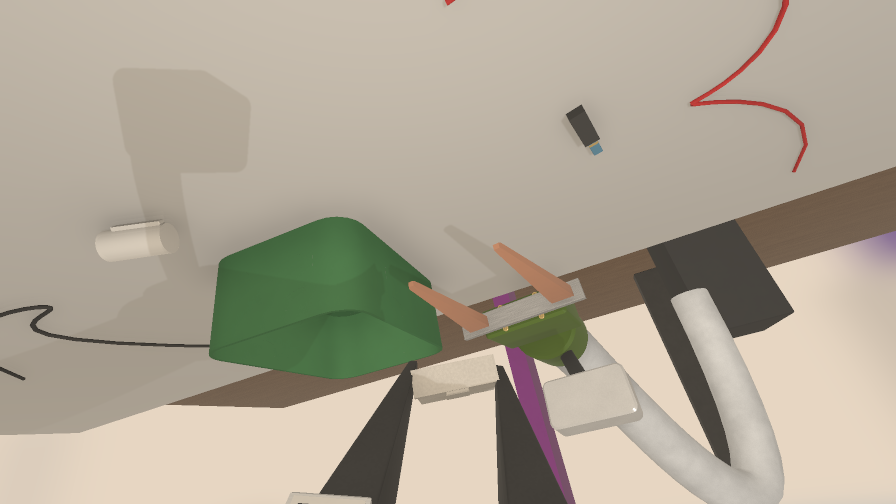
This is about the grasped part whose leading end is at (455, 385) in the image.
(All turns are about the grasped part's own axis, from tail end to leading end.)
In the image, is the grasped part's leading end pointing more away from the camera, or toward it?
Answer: away

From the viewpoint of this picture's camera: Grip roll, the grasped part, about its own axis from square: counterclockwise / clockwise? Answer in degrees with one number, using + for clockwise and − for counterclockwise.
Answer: -14
